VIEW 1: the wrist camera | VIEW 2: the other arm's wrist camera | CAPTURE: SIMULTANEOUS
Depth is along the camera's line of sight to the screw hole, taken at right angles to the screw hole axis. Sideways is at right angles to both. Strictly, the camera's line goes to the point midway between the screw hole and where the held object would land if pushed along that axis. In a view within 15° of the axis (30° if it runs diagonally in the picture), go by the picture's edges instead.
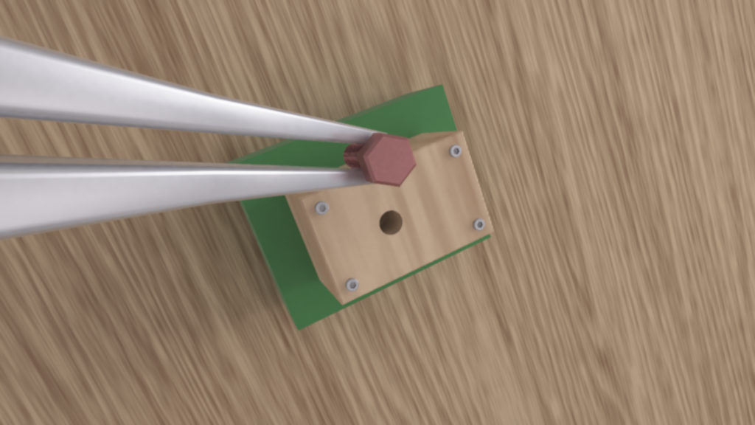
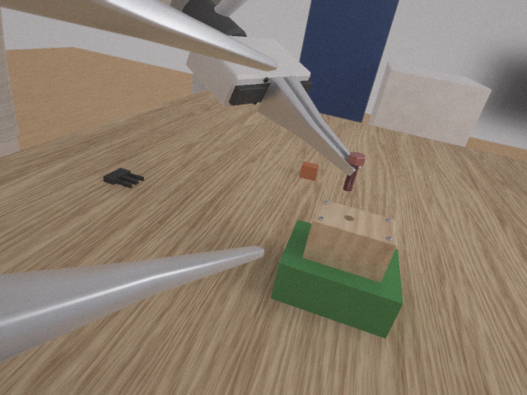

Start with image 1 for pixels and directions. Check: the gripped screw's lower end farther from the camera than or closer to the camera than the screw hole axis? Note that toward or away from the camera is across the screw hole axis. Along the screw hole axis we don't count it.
Closer
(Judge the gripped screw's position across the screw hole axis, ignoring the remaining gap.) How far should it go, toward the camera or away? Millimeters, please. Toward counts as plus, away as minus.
-21.2 mm
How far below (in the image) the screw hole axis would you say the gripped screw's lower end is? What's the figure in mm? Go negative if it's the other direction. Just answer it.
-18.0
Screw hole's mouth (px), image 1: (391, 222)
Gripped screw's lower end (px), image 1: (355, 155)
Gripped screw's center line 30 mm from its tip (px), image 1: (388, 160)
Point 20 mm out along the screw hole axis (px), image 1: (413, 231)
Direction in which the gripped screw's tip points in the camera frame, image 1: [-0.32, -0.14, 0.94]
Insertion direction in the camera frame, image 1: [-0.32, -0.12, 0.94]
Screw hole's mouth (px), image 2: (348, 218)
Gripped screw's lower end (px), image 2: (347, 189)
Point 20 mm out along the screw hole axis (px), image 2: (356, 195)
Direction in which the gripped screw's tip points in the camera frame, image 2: [-0.14, 0.86, 0.49]
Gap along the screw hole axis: 11.0 mm
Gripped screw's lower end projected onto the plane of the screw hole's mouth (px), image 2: (343, 200)
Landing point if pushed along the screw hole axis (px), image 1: (345, 155)
